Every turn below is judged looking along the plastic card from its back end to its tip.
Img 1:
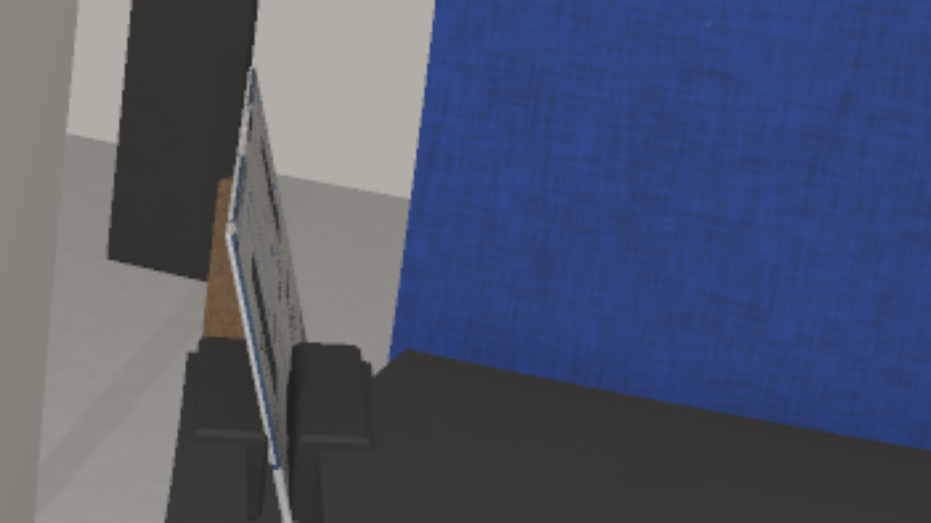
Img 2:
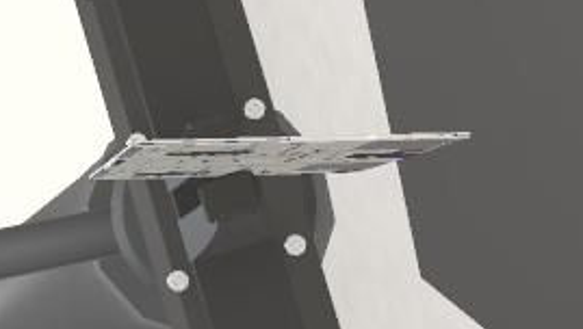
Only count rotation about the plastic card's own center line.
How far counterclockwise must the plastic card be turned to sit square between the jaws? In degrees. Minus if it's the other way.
-15

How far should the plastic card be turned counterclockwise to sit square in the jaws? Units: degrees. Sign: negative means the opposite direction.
-15
